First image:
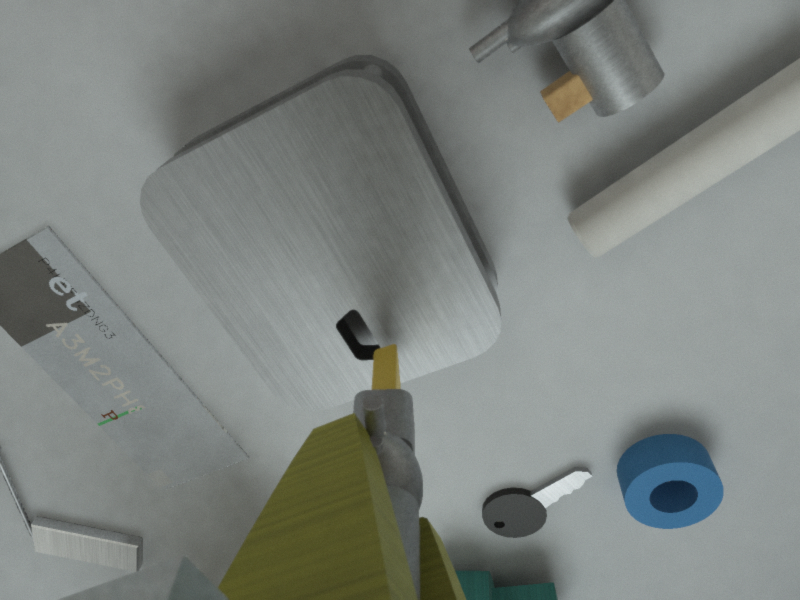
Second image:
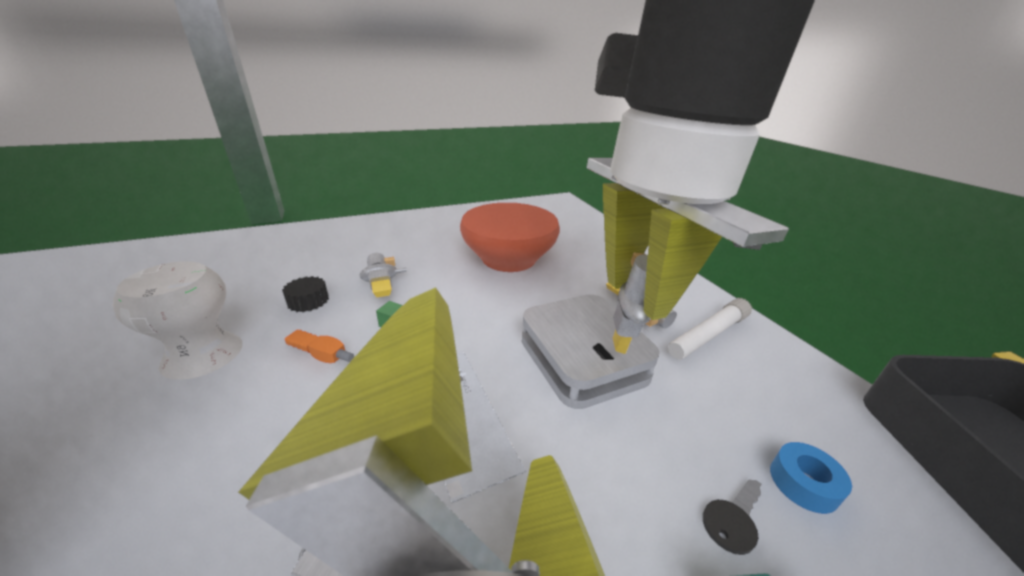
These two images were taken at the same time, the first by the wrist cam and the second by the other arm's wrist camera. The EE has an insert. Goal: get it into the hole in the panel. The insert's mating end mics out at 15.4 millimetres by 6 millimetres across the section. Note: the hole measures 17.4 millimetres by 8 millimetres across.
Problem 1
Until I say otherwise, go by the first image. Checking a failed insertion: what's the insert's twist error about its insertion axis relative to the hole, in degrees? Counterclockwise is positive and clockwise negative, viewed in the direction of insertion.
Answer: -24°
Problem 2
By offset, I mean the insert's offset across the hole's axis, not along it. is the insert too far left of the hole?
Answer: no
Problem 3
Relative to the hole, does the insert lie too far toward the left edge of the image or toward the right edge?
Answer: It lies too far toward the right edge.
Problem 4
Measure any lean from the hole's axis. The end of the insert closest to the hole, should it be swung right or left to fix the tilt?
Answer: It should be swung right.
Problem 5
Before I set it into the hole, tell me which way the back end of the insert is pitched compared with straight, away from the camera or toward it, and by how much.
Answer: Away from the camera by 7°
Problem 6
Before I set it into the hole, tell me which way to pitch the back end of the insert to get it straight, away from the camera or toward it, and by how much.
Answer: Toward the camera by 7°
